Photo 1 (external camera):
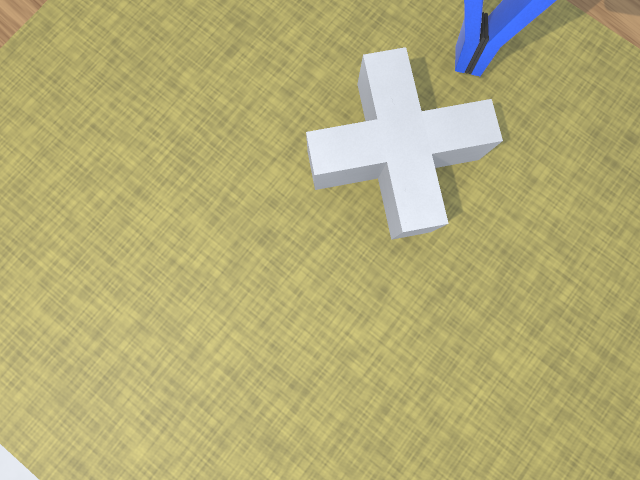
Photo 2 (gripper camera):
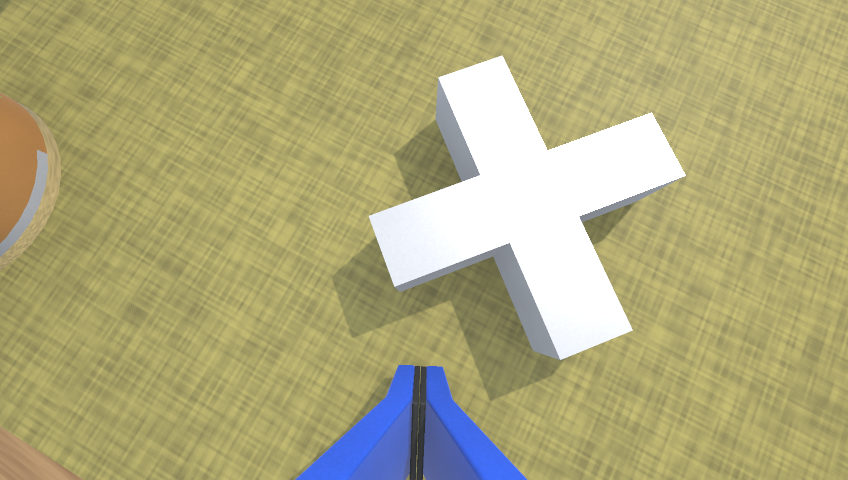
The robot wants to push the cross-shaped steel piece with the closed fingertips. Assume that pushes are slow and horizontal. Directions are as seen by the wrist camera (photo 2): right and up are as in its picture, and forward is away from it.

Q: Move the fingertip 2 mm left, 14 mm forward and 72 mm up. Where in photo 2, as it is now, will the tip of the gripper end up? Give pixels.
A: (414, 178)

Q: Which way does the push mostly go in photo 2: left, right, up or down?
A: up

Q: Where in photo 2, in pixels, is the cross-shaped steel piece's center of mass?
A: (518, 207)

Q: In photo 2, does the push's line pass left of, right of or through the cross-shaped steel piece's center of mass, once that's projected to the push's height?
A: Left of it

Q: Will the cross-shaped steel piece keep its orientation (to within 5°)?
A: No

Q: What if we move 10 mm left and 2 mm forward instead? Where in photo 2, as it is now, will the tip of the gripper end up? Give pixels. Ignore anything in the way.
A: (386, 397)

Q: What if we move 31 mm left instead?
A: (320, 400)
